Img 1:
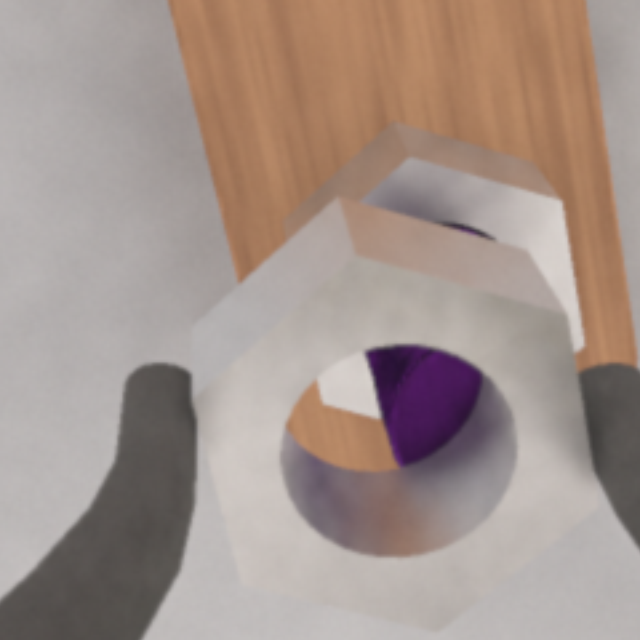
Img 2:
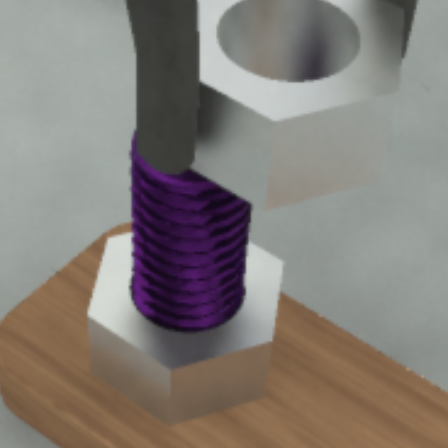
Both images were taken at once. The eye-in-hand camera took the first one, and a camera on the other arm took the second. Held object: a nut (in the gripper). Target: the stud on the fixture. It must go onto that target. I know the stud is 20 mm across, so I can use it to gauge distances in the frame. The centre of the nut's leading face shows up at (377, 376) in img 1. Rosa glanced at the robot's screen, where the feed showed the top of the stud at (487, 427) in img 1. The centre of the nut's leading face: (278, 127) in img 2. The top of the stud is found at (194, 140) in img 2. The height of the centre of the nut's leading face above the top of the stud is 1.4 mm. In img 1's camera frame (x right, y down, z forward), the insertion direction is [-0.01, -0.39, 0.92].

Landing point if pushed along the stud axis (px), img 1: (375, 370)
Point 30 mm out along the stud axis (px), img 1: (550, 585)

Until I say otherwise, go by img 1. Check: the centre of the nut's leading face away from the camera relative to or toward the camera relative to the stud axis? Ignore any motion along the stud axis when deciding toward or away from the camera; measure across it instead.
Toward

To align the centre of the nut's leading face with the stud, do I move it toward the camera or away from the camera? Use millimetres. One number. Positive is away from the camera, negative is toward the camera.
10

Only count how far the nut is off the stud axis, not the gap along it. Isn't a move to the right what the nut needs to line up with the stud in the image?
Yes
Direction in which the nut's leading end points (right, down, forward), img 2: [-0.04, 0.60, 0.80]
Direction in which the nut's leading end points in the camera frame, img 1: [-0.01, -0.39, 0.92]
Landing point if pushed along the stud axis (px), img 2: (277, 134)
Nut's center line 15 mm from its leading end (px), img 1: (396, 444)
